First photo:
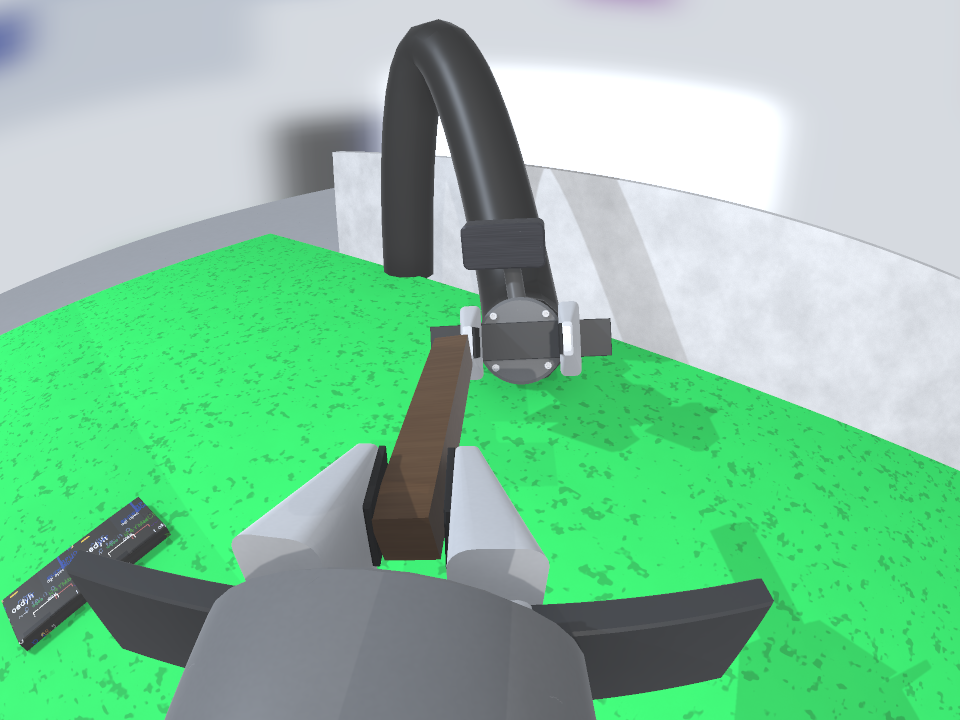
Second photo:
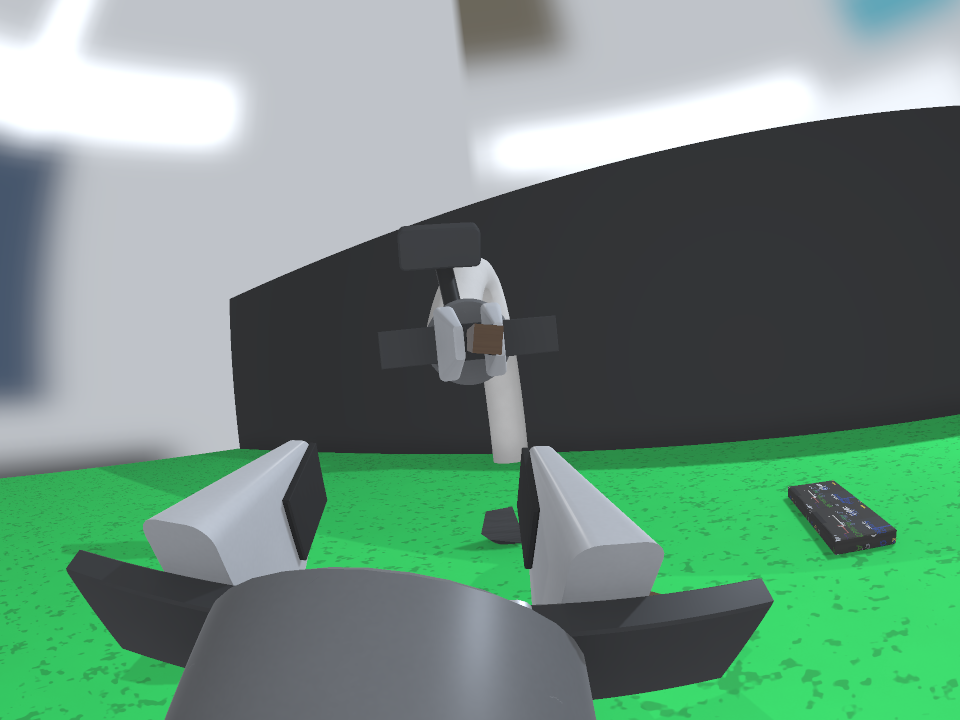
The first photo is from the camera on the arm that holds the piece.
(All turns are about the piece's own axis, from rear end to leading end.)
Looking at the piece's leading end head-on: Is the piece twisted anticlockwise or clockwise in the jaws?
clockwise
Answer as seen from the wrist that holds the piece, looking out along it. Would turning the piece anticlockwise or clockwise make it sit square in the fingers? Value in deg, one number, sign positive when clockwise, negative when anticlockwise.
10
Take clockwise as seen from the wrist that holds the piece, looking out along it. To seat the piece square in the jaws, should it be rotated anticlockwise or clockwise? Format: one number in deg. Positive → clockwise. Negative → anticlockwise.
10
